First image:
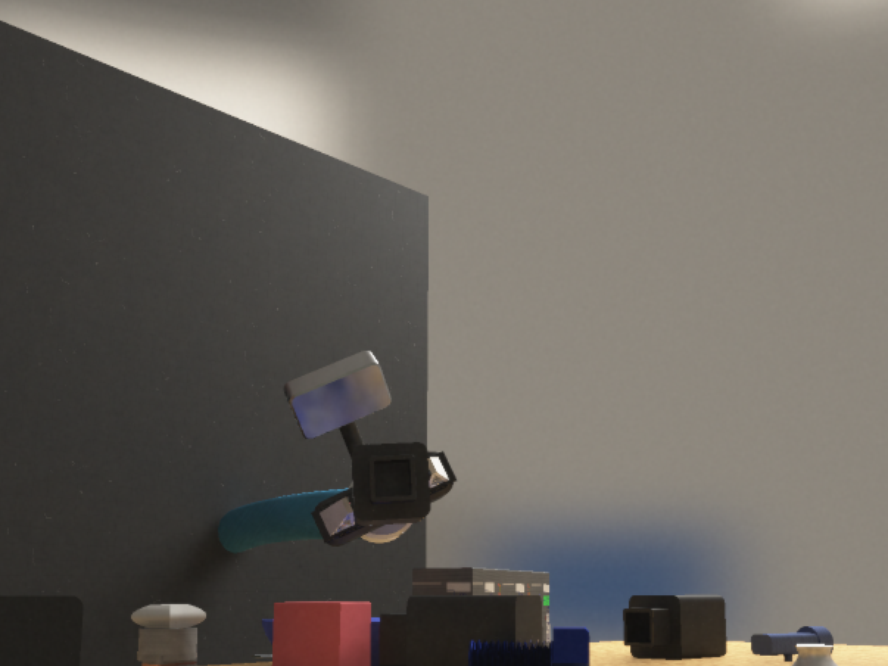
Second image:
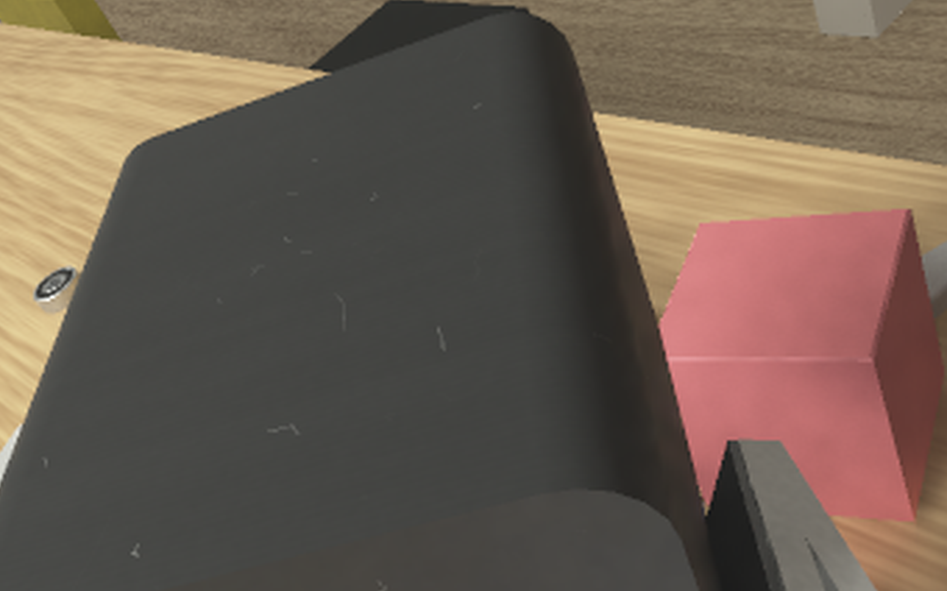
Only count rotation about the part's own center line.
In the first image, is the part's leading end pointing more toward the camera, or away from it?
Toward

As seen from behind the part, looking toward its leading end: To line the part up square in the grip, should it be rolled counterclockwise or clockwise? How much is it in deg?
Clockwise, 22 degrees
